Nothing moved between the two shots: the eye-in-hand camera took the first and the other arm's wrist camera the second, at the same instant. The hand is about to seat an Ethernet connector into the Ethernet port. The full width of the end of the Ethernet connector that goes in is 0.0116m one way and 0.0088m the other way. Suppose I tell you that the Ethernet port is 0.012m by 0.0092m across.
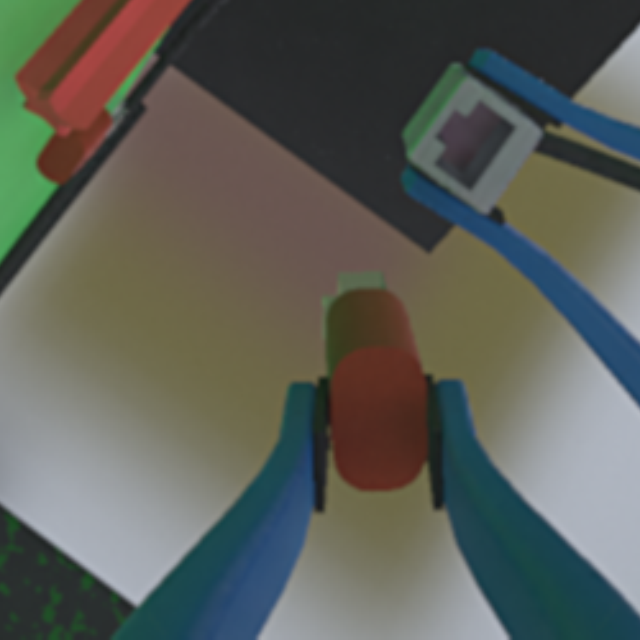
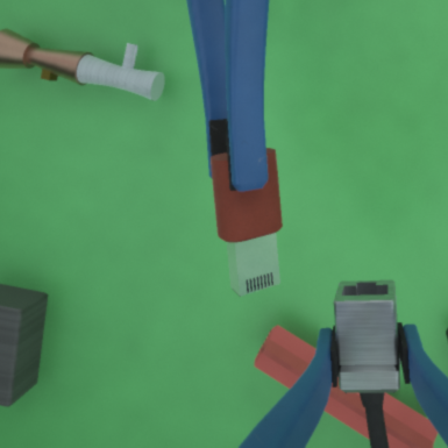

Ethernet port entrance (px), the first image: [475, 145]
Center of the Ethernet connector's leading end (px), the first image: [360, 311]
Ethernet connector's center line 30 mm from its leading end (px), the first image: [375, 396]
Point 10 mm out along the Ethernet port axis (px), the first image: [481, 156]
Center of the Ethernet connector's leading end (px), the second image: [255, 286]
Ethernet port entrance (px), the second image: [365, 290]
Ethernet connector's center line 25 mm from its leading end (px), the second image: [247, 195]
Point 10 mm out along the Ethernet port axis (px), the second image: [362, 252]
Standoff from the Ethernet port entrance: 2 mm
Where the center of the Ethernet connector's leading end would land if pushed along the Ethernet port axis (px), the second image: [256, 292]
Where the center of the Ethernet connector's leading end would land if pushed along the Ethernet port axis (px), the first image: [360, 307]

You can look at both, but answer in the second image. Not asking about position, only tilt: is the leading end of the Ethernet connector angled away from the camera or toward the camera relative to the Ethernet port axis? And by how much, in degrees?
Away, 5 degrees

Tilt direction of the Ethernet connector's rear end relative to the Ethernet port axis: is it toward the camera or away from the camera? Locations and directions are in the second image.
Toward

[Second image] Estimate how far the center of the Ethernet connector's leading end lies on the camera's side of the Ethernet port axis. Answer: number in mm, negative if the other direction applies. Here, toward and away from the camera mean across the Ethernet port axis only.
-5

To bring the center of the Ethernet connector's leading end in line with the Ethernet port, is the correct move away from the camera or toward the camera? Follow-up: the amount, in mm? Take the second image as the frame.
Toward, 5 mm

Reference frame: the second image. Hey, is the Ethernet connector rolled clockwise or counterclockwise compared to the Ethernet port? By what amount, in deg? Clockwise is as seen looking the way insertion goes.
Counterclockwise, 37 degrees

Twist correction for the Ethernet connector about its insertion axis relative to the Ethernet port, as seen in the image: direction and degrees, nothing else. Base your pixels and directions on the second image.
clockwise 37°
